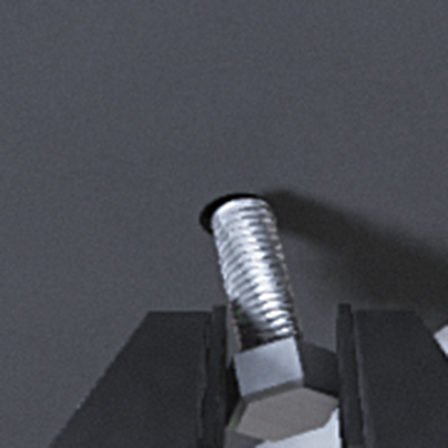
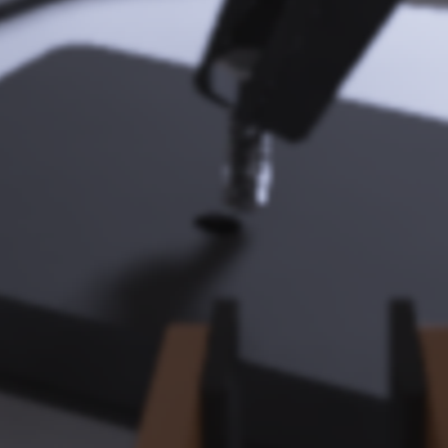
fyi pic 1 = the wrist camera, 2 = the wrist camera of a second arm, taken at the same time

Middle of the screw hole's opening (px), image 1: (235, 216)
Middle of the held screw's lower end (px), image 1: (242, 216)
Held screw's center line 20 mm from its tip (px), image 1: (283, 397)
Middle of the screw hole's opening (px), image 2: (218, 223)
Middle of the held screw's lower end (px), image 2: (242, 204)
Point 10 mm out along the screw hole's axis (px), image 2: (222, 157)
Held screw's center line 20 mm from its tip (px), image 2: (252, 73)
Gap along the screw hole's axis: 0.28 cm
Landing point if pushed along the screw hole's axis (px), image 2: (241, 222)
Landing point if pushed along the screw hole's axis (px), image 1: (238, 194)
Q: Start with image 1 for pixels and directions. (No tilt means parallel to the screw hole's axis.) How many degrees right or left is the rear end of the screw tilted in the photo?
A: 2° right.
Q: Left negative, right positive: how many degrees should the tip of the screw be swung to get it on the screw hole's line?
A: 2°
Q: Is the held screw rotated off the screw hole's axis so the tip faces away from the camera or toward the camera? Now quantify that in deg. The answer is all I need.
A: Toward, 1°
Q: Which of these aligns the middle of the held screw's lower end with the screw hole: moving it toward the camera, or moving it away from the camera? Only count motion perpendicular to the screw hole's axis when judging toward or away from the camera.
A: Away
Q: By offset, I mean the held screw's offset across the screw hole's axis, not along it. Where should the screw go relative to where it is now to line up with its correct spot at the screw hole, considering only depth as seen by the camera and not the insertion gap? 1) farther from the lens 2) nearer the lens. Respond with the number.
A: 1
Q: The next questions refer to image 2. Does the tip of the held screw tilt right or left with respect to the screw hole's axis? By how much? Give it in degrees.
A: 0°
